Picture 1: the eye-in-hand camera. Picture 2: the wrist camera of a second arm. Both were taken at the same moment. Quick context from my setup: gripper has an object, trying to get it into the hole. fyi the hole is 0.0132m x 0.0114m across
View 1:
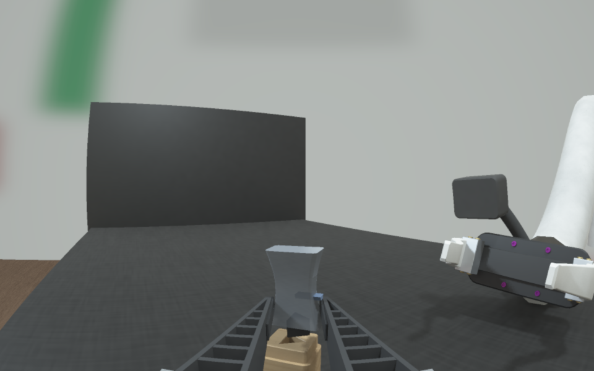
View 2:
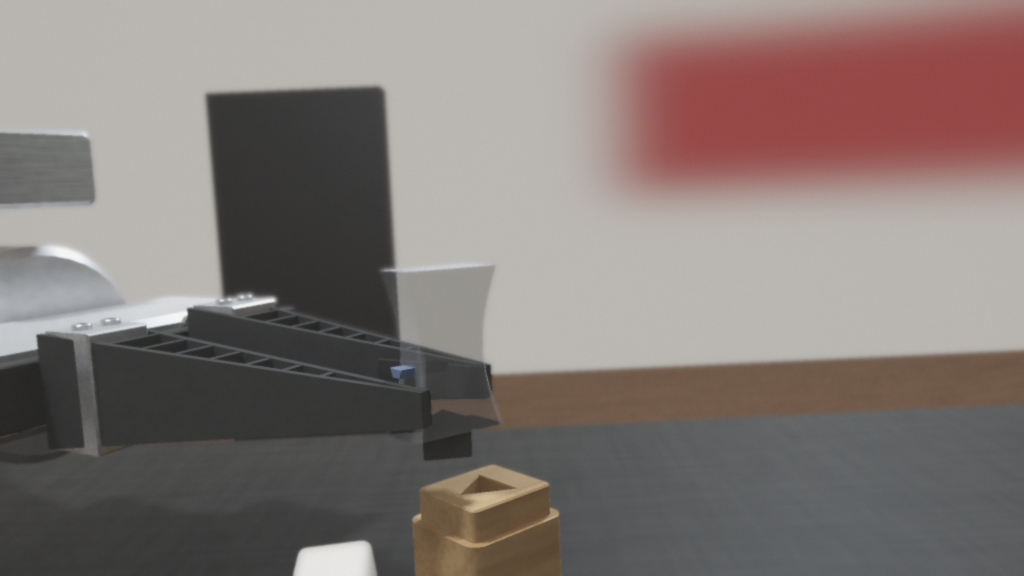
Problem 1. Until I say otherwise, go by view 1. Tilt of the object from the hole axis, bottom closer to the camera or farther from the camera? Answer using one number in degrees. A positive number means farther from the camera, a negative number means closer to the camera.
0
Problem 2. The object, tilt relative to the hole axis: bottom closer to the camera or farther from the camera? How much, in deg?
0°
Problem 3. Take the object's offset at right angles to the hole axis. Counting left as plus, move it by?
3 mm
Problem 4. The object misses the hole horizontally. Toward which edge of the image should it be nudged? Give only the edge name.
left
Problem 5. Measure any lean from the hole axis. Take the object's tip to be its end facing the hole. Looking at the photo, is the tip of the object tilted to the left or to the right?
To the right.
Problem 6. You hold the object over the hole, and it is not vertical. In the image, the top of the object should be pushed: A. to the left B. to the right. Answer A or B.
B
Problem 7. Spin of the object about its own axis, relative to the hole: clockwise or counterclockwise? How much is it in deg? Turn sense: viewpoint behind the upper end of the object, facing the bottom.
clockwise, 2°
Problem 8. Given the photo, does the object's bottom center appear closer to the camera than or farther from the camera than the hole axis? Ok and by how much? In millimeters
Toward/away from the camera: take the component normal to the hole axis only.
closer, 8 mm
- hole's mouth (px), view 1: [291, 339]
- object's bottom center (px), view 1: [297, 333]
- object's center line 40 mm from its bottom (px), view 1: [294, 256]
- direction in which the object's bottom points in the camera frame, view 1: [0.03, 1.00, 0.01]
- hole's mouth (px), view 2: [484, 485]
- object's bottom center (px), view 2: [446, 455]
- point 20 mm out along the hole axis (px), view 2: [480, 400]
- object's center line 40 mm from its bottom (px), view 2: [439, 281]
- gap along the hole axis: 7 mm
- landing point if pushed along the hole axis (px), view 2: [448, 486]
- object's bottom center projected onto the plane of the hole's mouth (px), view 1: [297, 346]
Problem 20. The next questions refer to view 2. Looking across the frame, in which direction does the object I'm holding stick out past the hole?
To the left.
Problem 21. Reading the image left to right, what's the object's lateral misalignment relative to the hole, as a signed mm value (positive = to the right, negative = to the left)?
-8 mm
